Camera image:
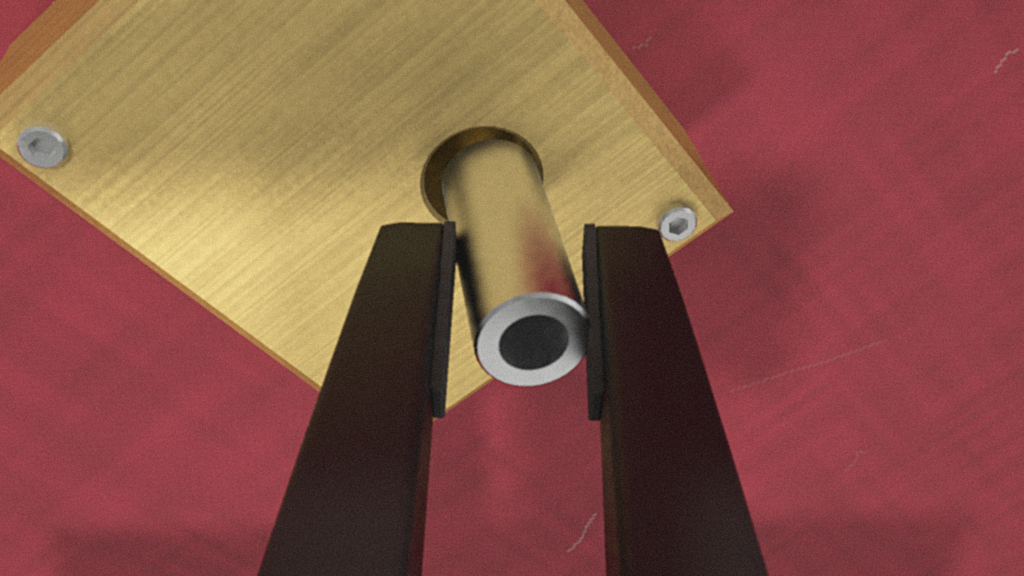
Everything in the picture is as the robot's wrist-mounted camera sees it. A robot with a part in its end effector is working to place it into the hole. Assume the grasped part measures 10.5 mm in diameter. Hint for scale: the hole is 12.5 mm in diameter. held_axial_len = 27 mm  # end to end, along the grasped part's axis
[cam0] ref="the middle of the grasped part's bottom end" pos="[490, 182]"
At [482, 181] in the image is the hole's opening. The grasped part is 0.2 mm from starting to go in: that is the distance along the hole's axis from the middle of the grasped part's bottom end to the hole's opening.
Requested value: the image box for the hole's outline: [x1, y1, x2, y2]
[424, 130, 539, 230]

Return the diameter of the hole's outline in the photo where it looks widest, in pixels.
116 px

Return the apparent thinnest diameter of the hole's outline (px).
99 px

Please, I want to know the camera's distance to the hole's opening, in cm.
11.3 cm

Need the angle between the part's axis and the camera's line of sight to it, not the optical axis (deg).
32 degrees

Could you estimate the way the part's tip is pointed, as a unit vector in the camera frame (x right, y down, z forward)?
[-0.15, -0.59, 0.79]

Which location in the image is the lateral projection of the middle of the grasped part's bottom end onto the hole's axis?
[482, 182]

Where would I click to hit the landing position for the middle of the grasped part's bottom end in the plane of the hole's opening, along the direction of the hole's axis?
[490, 181]

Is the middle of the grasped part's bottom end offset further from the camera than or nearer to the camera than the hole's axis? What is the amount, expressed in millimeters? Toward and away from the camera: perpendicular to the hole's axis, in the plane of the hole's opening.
further, 0.3 mm

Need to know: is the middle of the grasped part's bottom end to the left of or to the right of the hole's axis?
right

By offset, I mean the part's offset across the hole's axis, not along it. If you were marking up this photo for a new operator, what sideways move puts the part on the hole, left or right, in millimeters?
Left, 0.8 mm
